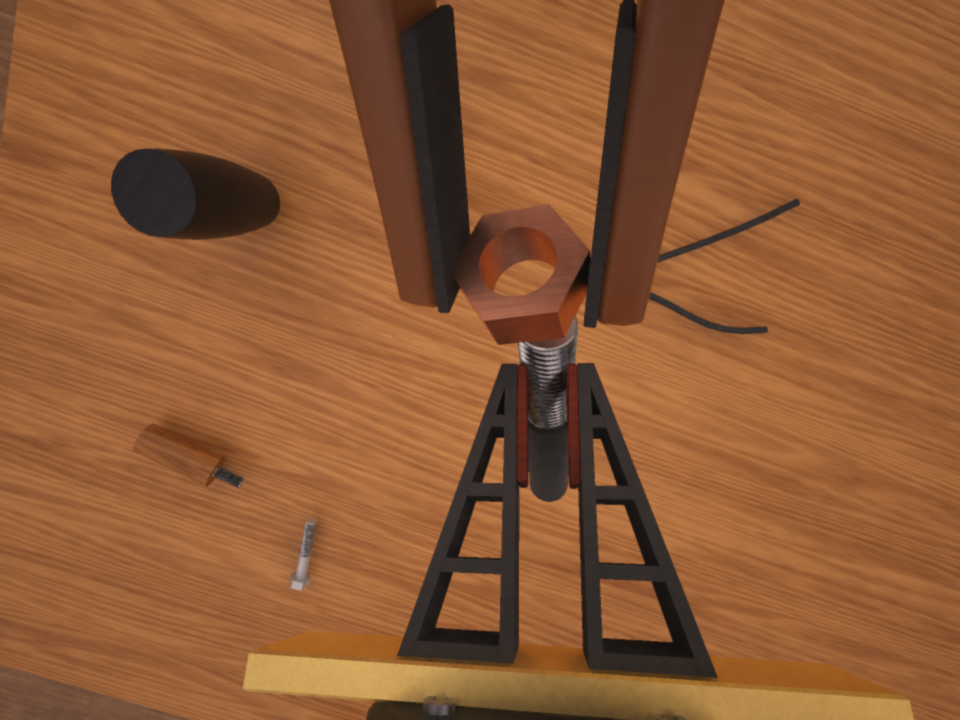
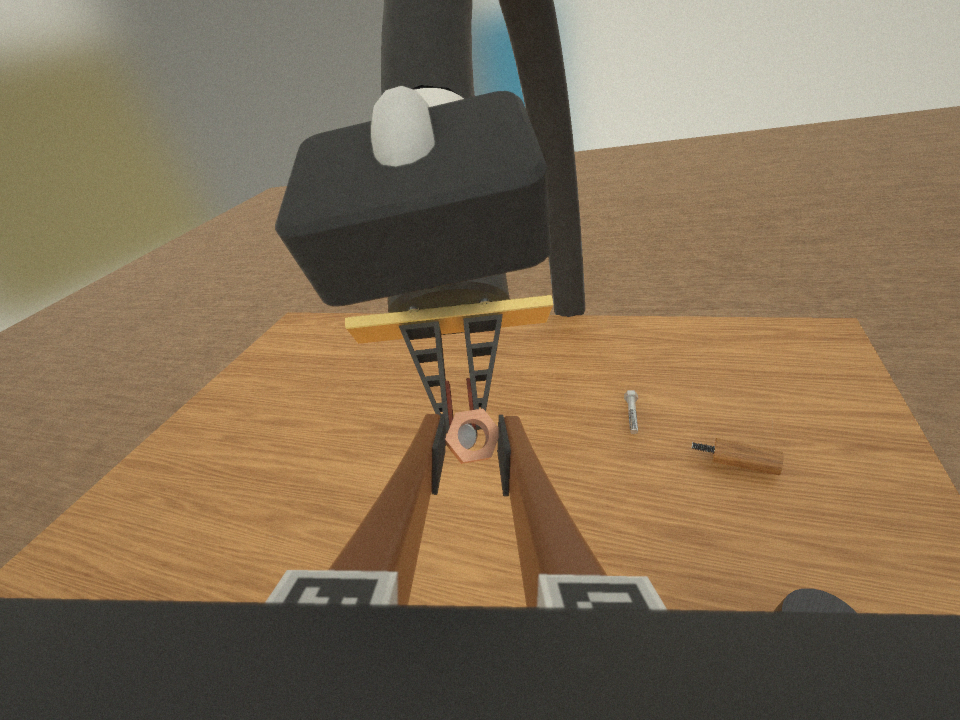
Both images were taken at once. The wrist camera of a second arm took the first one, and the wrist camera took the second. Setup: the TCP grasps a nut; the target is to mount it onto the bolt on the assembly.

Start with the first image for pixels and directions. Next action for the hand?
Tilt the nut's back end 7.5° to the right and 8.6° further from the camera, pivoting on its leading end. Shift the nut 3.2 mm to the right and 0.6 mm nearer to the camera. Then guide it straight on.
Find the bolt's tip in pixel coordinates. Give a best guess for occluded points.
(546, 323)
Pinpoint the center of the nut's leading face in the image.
(528, 291)
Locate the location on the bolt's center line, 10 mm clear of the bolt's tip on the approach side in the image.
(546, 291)
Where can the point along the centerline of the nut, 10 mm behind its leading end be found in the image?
(517, 261)
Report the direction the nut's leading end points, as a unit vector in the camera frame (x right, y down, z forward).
[0.25, 0.35, 0.90]
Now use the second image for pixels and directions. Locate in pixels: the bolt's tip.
(463, 437)
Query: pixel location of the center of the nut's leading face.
(470, 438)
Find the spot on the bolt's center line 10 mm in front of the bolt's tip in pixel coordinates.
(462, 437)
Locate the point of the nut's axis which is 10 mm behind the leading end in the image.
(473, 434)
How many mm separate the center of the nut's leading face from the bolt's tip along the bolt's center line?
9.6 mm
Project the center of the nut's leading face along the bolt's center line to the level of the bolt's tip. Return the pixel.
(470, 437)
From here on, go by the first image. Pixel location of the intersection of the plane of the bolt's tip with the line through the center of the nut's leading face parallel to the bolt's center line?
(530, 321)
